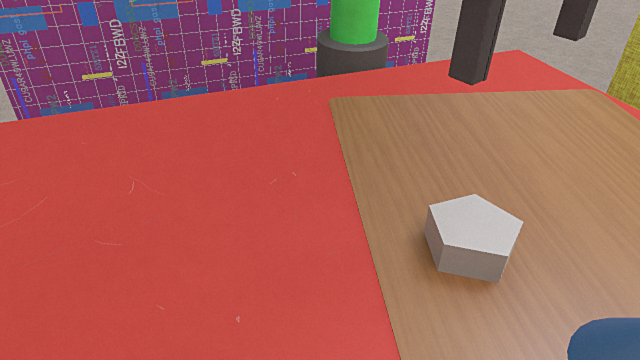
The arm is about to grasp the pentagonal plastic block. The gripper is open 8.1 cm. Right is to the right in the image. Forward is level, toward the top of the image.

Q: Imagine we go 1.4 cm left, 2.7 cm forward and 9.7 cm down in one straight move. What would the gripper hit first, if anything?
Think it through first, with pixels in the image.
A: Path of the gripper's tip: (523, 55) to (446, 182)
Height above the table: 13.3 cm to 3.6 cm
Nothing is in the way.
Answer: Nothing
